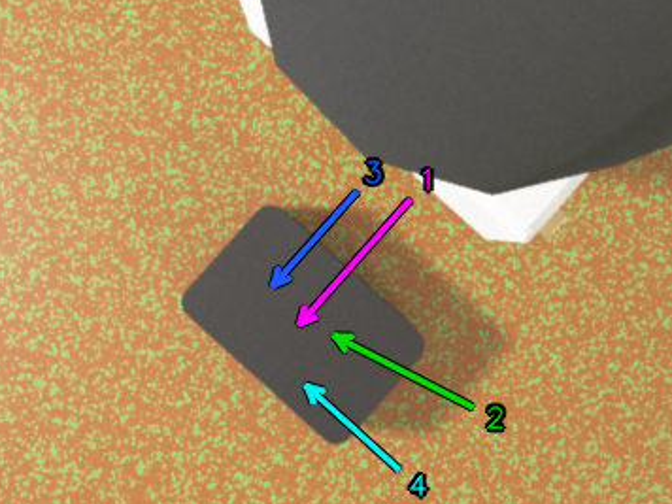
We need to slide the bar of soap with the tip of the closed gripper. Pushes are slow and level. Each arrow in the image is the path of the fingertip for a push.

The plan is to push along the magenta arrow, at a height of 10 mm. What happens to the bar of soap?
It slides along with almost no turn.
